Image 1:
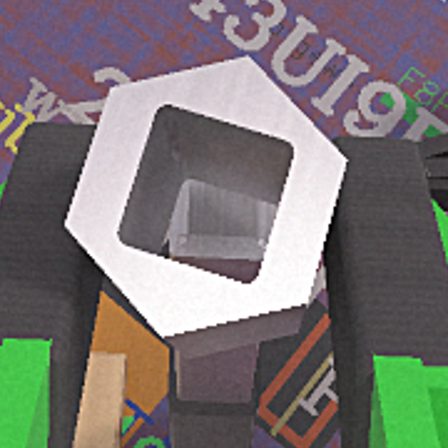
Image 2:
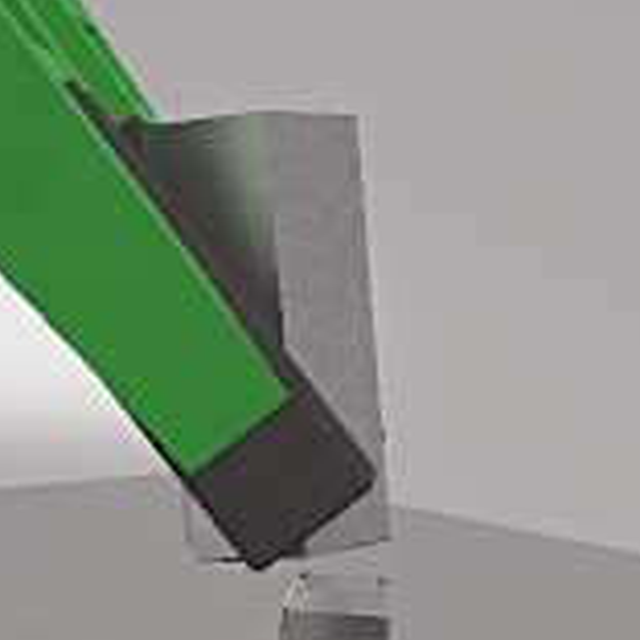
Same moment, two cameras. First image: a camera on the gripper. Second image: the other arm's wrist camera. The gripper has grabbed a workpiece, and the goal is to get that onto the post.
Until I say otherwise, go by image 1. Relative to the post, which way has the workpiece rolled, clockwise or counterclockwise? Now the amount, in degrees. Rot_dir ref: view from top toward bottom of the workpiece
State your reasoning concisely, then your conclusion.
Across its bottom, its midline runs from (129, 218) to (313, 277)
Matched to the post, that would run from (124, 244) to (317, 251)
So it's rolled about 15° clockwise
So: Clockwise, 15°

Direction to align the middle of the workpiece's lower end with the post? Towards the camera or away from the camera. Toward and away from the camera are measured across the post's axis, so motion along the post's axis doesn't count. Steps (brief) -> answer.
Image 1: bottom at (220, 247), post at (223, 201)
Image 2: bottom at (286, 544), post at (341, 583)
Let g be the gap along the axis, d the offset away from image 1's camera, and s the offset to the right in image 1
s ≈ 0.0 mm
In image 1 it looks -4.0 mm out along the axis: 0.28 g + 0.96 d = -4.0
In image 2 it looks 3.2 mm out along the axis: 0.98 g - 0.01 d - 0.22 s = 3.2
Solving: g = 3.2 mm, d = -5.1 mm
So: Away

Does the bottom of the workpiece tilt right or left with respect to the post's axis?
Right

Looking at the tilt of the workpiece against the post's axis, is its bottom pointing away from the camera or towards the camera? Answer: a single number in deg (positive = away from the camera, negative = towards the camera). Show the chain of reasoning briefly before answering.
Bottom at (220, 247)
30 mm back along its center line: (209, 202)
If it were straight, that would be at (226, 137)
The difference has a component of 64.0 px towards the camera
At about 13.71 px/mm, that's 64.0 / 13.71 = 4.7 mm
Its top leans asin(4.7 / 30) = 9° that way, so its bottom points away from the camera
So: +9
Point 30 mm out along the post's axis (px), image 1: (229, 86)
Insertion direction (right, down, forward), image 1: [0.00, 0.48, 0.88]
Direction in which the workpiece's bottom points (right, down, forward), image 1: [0.04, 0.34, 0.94]
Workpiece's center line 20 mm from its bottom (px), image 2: (263, 314)
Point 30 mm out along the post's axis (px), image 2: (364, 236)
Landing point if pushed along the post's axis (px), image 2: (284, 578)
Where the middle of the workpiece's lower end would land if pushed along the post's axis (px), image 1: (220, 257)

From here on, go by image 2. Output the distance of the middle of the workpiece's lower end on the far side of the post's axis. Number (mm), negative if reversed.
+0.4
